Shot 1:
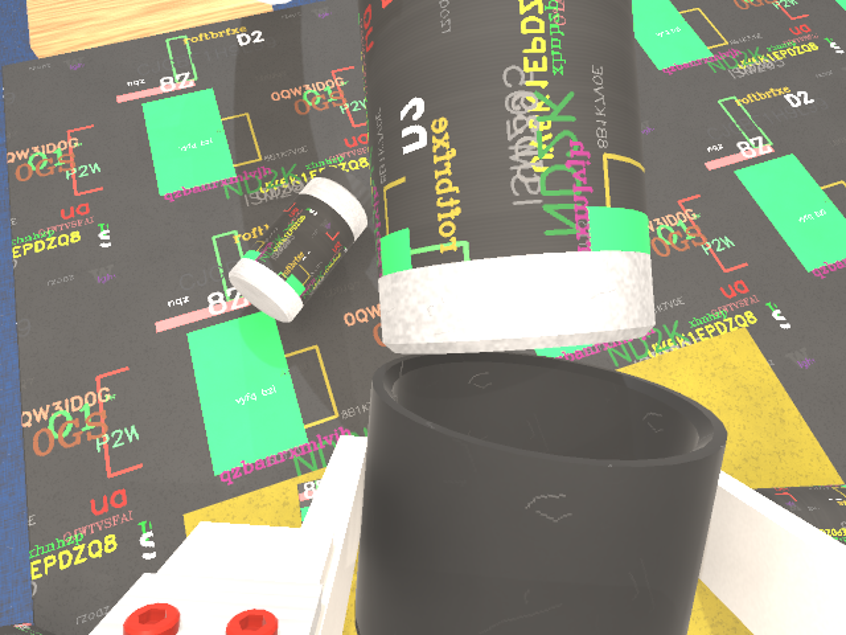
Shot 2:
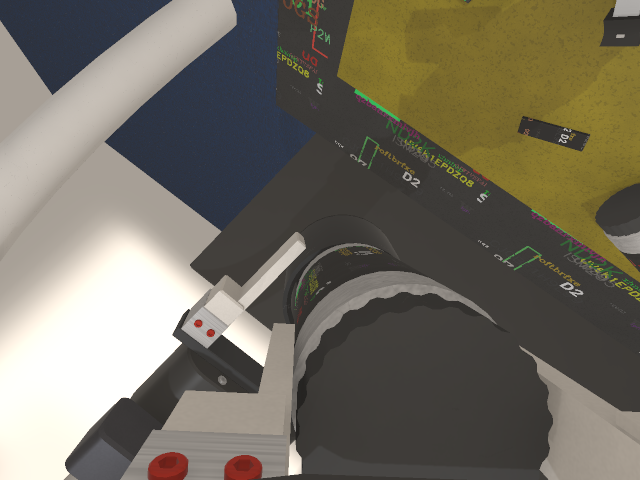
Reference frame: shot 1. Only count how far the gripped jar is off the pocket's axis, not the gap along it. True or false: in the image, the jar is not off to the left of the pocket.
False

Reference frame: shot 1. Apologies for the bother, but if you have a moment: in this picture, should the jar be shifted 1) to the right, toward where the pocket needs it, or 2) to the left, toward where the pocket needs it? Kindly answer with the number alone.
1

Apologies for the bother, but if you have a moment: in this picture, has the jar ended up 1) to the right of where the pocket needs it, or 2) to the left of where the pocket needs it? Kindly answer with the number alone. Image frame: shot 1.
2

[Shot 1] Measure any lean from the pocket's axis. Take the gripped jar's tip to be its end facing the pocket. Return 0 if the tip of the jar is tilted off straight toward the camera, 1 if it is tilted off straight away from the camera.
0

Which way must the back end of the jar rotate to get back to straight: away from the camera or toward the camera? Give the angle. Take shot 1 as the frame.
Toward the camera, 8°

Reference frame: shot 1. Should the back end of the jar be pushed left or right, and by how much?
Right, 11°

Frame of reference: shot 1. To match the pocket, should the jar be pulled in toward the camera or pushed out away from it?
Pulled in

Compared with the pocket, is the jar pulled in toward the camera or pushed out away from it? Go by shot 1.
Pushed out
